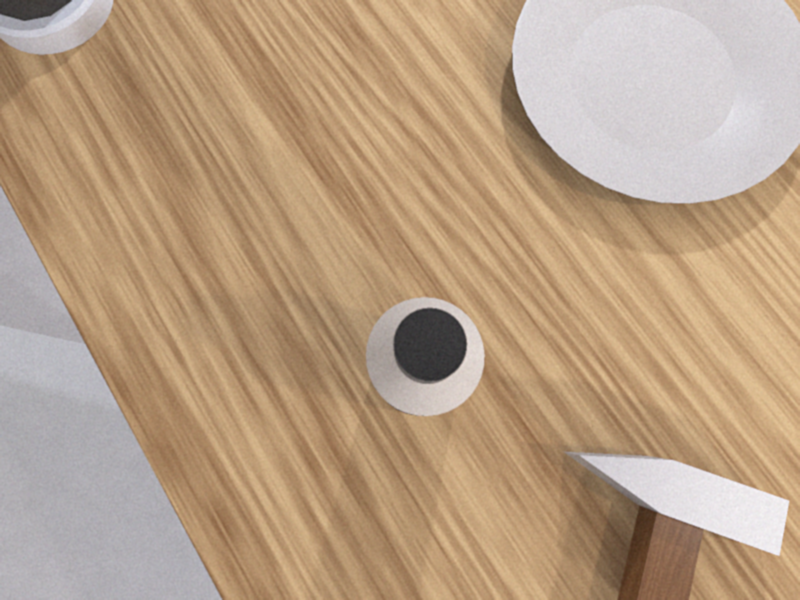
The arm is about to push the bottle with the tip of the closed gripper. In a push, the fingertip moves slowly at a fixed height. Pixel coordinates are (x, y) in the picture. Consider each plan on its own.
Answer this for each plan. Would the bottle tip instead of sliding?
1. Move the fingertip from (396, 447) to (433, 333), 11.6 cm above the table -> Yes
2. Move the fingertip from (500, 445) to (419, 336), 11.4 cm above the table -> Yes
